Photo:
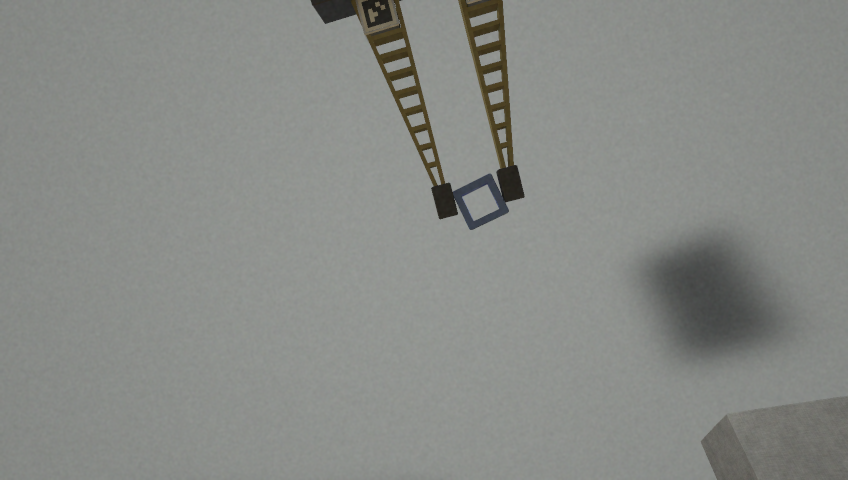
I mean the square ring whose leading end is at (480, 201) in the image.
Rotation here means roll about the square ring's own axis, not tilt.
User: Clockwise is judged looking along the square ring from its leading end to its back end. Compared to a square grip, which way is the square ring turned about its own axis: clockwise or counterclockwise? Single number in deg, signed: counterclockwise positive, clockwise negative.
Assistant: 11

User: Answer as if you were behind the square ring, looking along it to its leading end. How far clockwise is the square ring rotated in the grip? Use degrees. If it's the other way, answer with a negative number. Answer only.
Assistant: 11

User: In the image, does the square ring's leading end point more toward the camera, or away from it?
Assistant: Toward
